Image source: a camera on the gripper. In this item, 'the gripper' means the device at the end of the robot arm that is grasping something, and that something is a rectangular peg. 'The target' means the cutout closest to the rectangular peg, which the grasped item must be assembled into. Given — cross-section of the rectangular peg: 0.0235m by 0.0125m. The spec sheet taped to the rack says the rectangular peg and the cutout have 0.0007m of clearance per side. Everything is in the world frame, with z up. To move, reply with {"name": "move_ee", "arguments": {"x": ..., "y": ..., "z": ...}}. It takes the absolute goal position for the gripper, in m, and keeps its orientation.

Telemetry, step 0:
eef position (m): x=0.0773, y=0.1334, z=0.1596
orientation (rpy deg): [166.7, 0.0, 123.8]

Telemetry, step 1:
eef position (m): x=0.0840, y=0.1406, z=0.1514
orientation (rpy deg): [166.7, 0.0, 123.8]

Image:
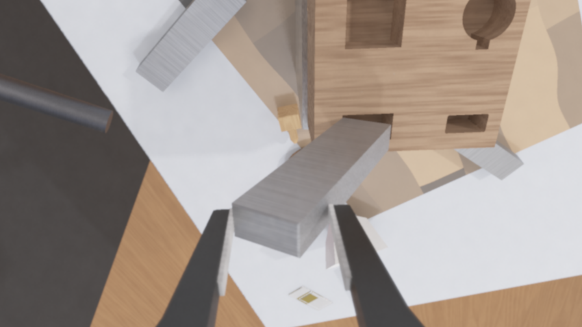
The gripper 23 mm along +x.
{"name": "move_ee", "arguments": {"x": 0.1070, "y": 0.1406, "z": 0.1514}}
